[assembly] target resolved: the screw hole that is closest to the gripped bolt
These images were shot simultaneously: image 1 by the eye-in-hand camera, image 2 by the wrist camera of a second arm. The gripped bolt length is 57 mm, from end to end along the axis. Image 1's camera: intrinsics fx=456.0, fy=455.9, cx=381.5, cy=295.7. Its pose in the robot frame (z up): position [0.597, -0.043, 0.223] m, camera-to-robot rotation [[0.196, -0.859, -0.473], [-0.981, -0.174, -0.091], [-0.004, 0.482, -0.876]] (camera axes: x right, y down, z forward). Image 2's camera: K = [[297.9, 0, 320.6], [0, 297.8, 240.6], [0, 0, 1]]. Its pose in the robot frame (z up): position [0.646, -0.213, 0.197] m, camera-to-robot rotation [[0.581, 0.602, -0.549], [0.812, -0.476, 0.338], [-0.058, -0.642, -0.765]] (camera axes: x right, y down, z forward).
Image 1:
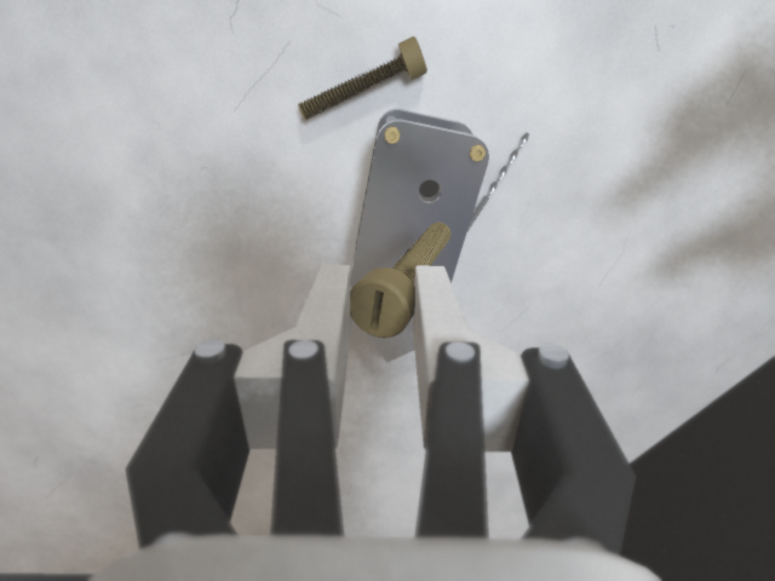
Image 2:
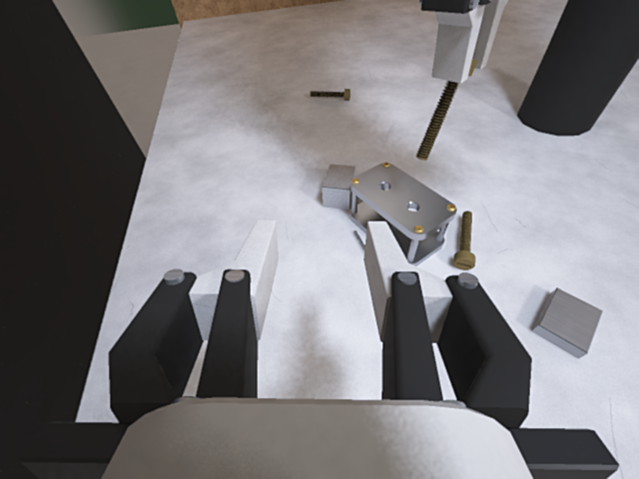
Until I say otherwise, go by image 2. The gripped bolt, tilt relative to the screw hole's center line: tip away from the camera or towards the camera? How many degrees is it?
towards, 19°
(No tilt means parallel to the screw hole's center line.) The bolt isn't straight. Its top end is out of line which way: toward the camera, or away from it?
away
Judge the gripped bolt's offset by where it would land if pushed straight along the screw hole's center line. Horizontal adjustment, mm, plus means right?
2 mm
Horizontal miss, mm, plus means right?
-2 mm
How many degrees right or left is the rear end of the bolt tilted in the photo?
10° right.
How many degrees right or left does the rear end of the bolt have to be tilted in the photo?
10° left.
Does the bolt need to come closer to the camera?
Yes.
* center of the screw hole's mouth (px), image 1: [429, 191]
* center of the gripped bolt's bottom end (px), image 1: [439, 233]
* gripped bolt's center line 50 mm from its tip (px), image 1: [386, 298]
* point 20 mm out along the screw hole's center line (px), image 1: [434, 206]
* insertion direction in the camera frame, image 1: [0.00, -0.48, 0.88]
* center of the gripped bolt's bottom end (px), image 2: [421, 158]
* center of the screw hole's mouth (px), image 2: [413, 206]
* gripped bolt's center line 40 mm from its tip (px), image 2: [449, 90]
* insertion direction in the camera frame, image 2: [0.06, 0.64, 0.76]
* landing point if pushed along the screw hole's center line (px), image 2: [410, 204]
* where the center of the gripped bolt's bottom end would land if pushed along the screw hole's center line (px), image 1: [428, 197]
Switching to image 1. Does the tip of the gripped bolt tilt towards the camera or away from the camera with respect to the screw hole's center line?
away
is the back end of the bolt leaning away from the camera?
no
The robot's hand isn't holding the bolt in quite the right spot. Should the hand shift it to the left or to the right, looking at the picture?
It should shift it to the right.
